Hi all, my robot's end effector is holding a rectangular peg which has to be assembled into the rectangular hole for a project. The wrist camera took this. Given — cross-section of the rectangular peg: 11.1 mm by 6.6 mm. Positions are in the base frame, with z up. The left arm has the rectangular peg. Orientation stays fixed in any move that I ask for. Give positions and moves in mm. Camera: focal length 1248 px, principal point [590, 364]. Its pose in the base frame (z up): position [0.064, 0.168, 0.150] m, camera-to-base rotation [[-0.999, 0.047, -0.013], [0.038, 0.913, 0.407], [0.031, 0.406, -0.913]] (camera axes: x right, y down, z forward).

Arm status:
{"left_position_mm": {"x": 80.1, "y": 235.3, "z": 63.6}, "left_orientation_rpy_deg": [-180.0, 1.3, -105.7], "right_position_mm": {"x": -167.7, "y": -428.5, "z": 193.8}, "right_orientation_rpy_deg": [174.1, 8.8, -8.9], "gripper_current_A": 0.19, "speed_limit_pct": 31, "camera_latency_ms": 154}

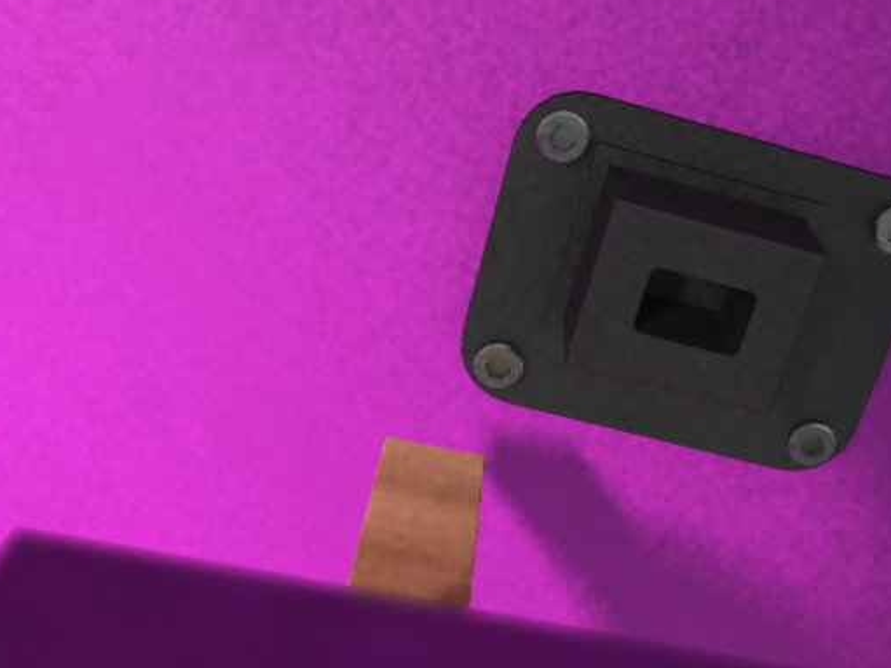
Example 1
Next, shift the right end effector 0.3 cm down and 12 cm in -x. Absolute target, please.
{"x": -287.7, "y": -428.5, "z": 190.8}
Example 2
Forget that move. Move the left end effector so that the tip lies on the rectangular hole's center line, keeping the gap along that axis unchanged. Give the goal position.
{"x": 49.7, "y": 221.7, "z": 63.6}
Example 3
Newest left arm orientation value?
[-180.0, 1.3, -105.7]
